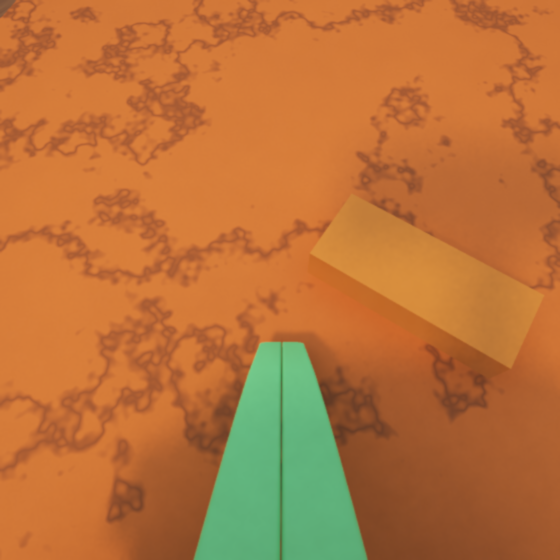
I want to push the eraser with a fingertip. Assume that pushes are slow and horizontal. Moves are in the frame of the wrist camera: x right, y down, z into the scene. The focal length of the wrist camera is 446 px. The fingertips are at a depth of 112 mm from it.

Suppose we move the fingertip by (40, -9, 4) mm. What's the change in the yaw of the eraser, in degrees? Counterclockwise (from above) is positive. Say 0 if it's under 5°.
18

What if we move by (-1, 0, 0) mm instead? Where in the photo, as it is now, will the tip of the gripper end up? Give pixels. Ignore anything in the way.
(279, 348)

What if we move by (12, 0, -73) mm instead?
(416, 474)
